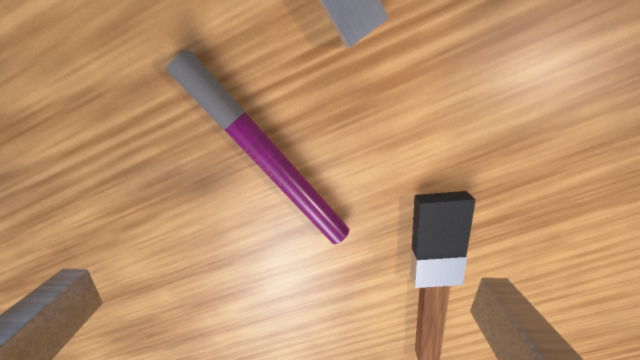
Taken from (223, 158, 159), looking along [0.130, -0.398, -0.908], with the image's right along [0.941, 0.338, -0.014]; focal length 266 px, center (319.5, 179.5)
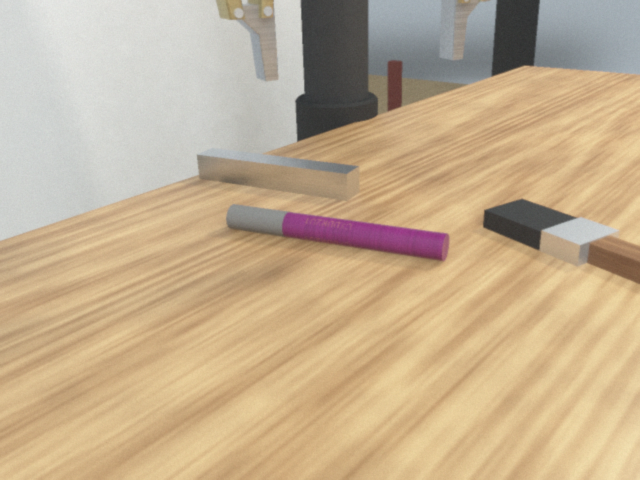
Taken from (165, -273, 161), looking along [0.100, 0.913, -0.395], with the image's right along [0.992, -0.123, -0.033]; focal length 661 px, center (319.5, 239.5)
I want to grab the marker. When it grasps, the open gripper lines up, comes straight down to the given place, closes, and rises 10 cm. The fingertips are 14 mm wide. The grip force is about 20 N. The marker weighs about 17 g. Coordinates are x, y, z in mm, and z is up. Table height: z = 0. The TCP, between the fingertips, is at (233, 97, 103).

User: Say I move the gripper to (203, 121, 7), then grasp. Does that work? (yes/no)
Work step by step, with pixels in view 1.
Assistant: Open fingertips: (171, 110) and (364, 113)
Their height above the table: 7 mm
Way in: clear.
The fingers overlap it by 9 mm from their tips.
Width at the pads: 26 mm
Once gripped, the pads press on it head-on.
Weight: about 17 g
Center of mass: (270, 159), 35 mm horizontally from the middle of where it's gripped
The pads can hold that.
Answer: yes
